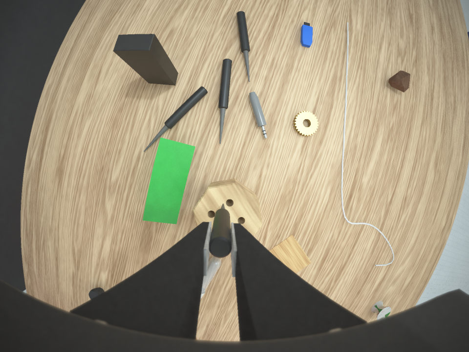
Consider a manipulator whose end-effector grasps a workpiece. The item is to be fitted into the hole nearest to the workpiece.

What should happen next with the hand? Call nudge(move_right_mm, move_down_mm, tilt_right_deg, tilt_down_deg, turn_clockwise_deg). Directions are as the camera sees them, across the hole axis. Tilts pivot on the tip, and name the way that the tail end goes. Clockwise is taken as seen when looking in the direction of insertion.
nudge(5.8, 1.3, 0, 1, 0)
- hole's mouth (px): (229, 202)
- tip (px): (223, 204)
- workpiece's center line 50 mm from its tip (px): (222, 220)
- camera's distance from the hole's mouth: 20.3 cm
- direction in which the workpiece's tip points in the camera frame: [-0.04, -0.08, 1.00]
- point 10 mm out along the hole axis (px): (229, 205)
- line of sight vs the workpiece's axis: 12°

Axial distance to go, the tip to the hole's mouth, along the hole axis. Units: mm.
Hard to tell from nearly end-on: roughly 0 to 21 mm. A look from the side would help.
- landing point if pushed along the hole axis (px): (223, 201)
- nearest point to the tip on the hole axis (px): (229, 205)
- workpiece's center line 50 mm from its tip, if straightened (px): (221, 220)
